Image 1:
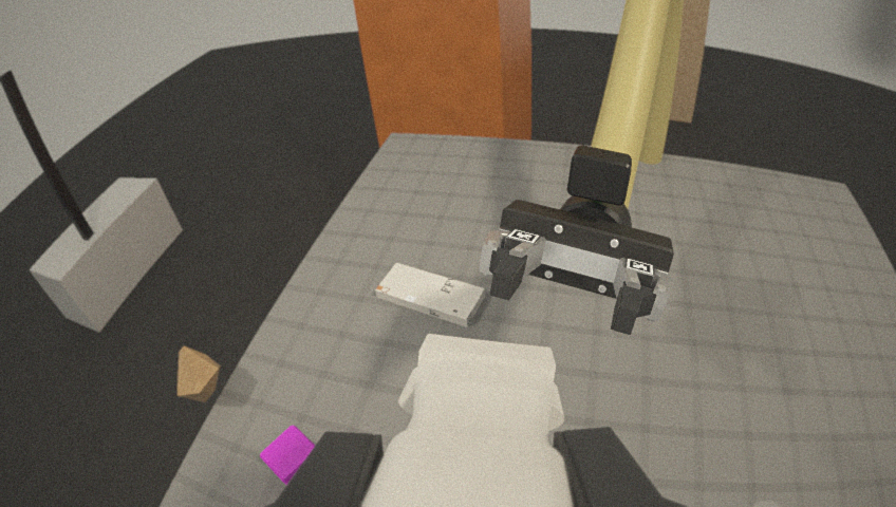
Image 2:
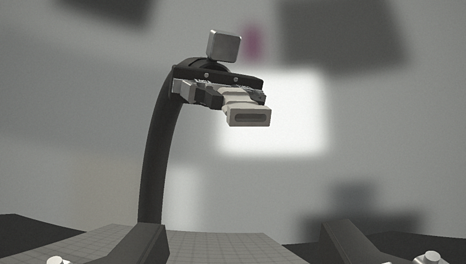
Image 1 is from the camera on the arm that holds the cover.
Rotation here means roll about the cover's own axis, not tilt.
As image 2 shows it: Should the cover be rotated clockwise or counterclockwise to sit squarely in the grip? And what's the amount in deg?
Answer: Clockwise, 7 degrees
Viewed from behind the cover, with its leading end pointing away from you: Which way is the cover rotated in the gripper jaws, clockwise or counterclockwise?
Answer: Clockwise
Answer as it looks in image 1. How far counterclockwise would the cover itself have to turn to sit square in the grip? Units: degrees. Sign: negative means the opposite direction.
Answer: 7
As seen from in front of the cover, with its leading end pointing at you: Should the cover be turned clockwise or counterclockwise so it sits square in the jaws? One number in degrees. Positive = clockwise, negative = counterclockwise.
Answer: 7
